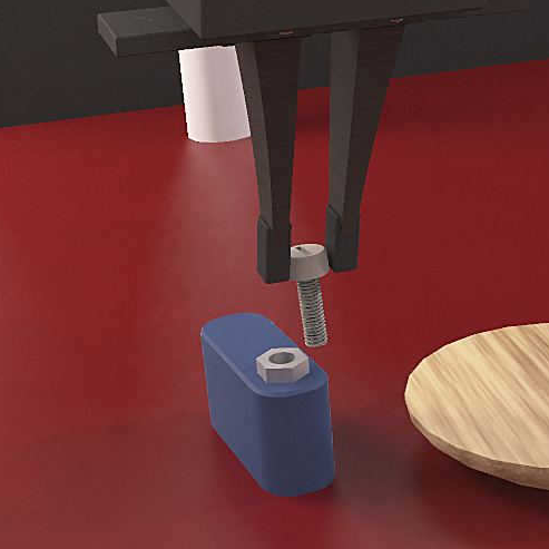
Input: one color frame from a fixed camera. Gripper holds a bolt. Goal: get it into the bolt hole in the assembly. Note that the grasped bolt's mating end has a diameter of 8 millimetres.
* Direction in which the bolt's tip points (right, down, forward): [0.16, 0.93, 0.33]
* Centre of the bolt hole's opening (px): x=282, y=358
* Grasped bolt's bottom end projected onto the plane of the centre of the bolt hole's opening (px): x=317, y=350
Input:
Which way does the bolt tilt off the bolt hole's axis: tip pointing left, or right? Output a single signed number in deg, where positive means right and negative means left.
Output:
3
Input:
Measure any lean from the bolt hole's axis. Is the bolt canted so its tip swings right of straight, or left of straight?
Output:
Right
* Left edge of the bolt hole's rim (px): x=268, y=359
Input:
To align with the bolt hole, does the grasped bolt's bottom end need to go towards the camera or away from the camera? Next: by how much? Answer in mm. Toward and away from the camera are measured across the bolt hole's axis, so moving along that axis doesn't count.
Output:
3.6 mm towards
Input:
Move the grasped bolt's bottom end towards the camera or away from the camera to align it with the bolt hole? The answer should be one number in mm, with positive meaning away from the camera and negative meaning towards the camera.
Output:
-3.6
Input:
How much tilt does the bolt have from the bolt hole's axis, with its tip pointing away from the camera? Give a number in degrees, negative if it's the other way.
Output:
-3
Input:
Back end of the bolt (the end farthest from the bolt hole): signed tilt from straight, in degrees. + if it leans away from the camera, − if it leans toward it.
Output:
3°
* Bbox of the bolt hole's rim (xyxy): [268, 352, 295, 364]
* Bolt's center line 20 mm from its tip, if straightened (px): x=312, y=289
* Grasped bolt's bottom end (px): x=316, y=342
